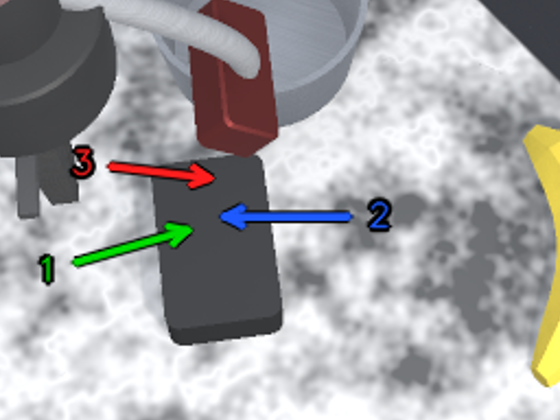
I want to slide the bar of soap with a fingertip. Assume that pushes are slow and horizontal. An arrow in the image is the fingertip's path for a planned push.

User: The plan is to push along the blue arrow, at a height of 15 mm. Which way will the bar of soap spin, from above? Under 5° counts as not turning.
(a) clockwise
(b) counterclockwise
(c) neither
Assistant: b
